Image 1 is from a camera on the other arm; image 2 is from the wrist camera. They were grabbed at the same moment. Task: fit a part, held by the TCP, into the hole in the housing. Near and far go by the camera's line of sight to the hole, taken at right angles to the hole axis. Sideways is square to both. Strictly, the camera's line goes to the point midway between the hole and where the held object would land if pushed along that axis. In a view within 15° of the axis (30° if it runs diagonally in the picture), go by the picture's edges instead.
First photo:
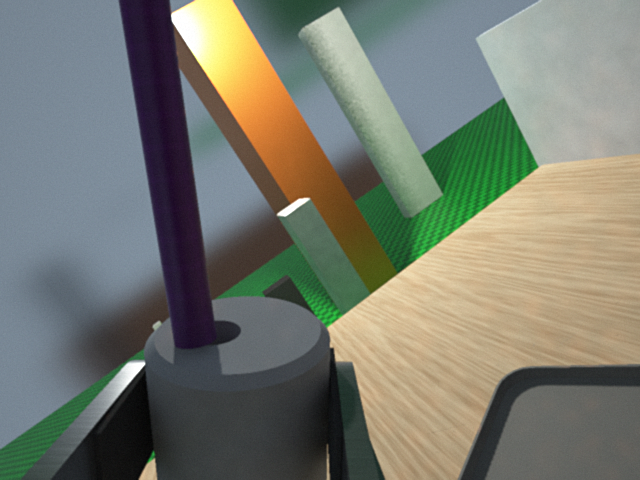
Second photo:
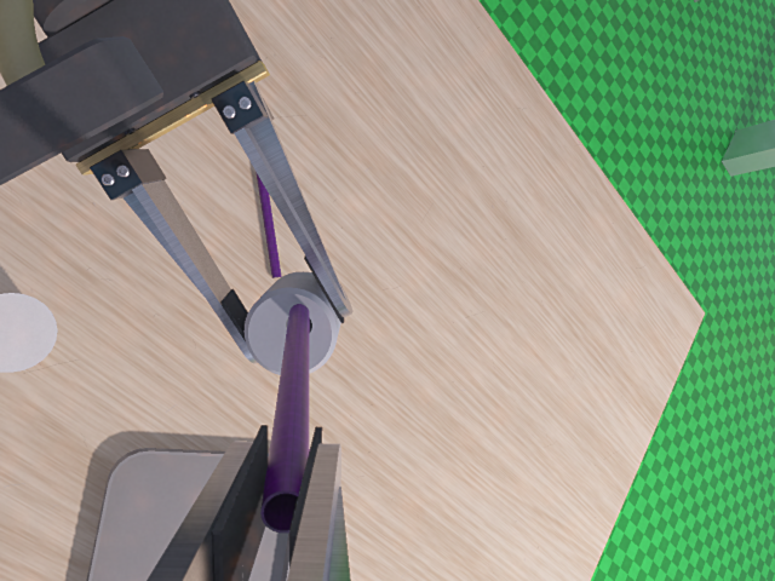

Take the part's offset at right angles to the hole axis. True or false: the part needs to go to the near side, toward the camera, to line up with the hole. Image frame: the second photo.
False
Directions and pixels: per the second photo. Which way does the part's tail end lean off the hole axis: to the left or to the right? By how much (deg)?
right, 6.3°
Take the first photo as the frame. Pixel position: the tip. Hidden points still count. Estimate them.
(195, 339)
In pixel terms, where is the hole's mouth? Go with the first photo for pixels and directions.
(214, 332)
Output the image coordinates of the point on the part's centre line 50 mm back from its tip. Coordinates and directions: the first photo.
(162, 119)
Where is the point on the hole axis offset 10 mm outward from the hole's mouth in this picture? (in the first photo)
(212, 294)
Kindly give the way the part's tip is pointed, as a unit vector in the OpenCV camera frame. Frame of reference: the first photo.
[0.08, 0.97, 0.21]
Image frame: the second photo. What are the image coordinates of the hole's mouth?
(298, 325)
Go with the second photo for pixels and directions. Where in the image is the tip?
(299, 313)
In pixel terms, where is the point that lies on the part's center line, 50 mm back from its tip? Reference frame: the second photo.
(297, 346)
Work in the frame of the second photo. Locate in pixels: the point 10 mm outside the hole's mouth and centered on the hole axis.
(295, 331)
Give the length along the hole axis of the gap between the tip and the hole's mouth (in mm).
1 mm
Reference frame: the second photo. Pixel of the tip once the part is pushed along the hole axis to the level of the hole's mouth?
(299, 313)
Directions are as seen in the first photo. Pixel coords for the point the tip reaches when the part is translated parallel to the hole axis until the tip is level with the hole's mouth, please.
(195, 342)
